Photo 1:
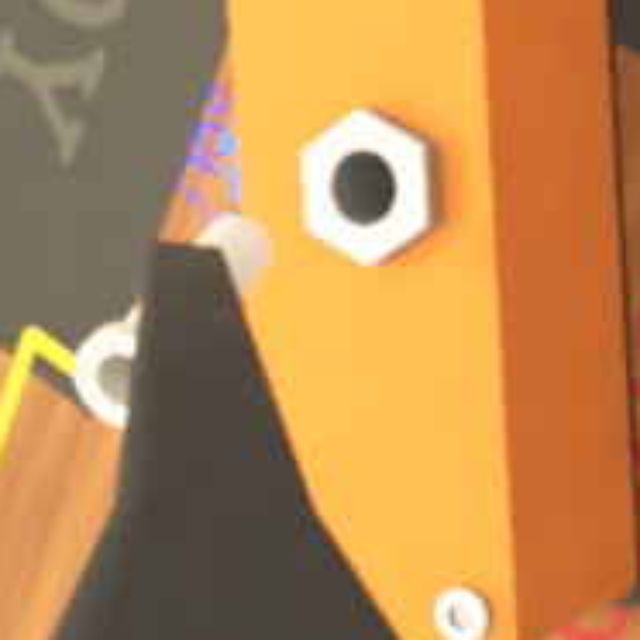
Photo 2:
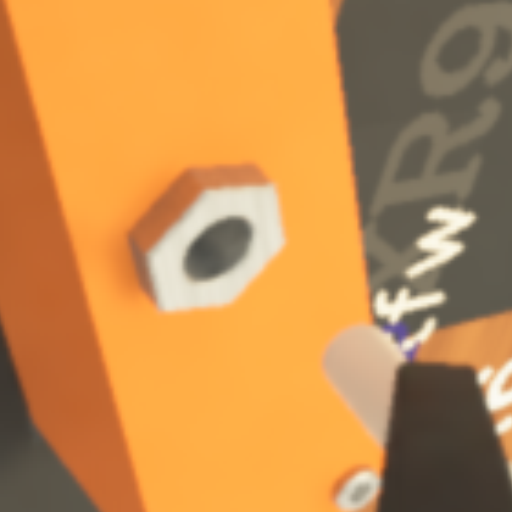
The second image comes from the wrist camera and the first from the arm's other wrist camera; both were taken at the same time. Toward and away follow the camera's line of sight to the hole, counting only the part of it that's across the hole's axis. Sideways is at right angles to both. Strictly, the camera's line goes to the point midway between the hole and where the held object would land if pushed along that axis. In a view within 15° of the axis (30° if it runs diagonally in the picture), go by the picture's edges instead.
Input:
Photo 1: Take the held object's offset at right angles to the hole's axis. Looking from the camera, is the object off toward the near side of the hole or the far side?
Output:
Far side
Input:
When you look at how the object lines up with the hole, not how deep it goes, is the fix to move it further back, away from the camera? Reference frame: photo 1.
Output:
No
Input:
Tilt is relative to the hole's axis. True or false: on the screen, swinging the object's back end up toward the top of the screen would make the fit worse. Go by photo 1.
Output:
False
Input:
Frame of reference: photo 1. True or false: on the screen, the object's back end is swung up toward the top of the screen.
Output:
False
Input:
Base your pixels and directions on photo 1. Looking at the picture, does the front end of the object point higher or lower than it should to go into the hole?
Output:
higher
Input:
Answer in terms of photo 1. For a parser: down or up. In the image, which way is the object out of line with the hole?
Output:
down
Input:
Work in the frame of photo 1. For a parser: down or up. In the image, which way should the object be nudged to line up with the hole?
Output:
up
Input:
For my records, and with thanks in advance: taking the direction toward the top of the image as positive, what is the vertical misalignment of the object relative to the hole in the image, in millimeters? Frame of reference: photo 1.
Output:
-4 mm
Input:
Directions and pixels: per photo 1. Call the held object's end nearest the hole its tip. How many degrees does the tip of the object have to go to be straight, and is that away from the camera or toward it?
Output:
7.3°, toward the camera
